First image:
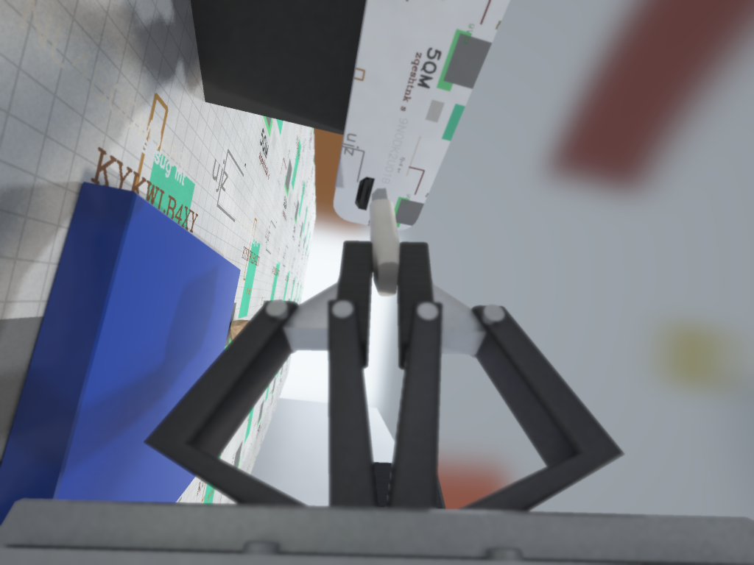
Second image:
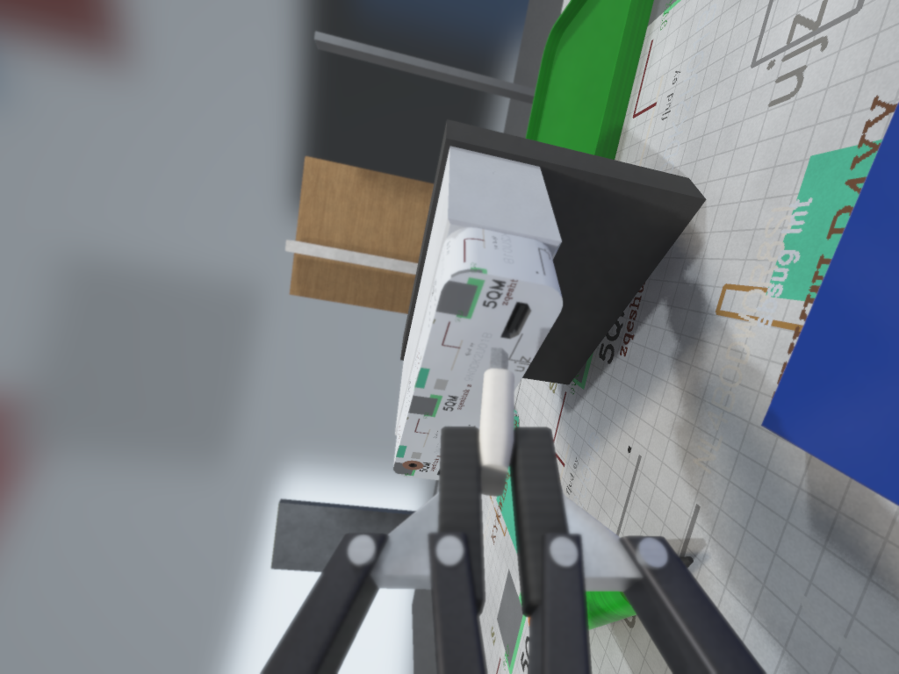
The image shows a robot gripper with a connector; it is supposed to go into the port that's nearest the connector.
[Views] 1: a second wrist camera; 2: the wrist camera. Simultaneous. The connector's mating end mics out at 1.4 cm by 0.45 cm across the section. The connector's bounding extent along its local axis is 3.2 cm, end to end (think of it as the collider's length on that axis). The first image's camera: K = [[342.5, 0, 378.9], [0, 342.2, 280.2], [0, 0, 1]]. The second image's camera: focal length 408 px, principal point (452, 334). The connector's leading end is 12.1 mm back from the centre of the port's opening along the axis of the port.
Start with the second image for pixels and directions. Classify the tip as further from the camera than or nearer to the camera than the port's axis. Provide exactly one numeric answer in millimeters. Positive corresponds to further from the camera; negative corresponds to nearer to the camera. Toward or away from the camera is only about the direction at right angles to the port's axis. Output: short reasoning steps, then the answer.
The second image: tip at (498, 365), port at (516, 321)
The first image: tip at (378, 205), port at (363, 193)
Let g be the gap along the axis, d the offset away from the second image's camera, and s the offset to the right in the second image
s ≈ -6.2 mm
In the second image it looks 10.8 mm out along the axis: 0.72 g + 0.69 d + 0.03 s = 10.8
In the first image it looks 3.3 mm out along the axis: 0.59 g - 0.78 d + 0.21 s = 3.3
Solving: g = 12.1 mm, d = 3.3 mm
So: 3.3

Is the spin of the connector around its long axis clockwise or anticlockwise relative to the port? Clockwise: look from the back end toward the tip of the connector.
anticlockwise

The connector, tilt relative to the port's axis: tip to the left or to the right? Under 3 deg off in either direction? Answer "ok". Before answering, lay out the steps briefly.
Tip at (498, 365)
30 mm back along its center line: (493, 471)
If it were straight, that would be at (507, 473)
The difference has a component of 13.4 px to the left
At about 4.63 px/mm, that's 13.4 / 4.63 = 2.9 mm
Its back end leans asin(2.9 / 30) = 6° that way, so its tip points to the right
So: right

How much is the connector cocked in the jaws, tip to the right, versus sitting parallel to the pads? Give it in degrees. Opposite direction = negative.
6
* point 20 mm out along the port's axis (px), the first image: (360, 230)
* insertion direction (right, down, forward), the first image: [0.02, -0.77, 0.64]
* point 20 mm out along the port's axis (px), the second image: (524, 379)
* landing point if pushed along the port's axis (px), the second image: (495, 331)
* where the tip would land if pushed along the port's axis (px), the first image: (379, 184)
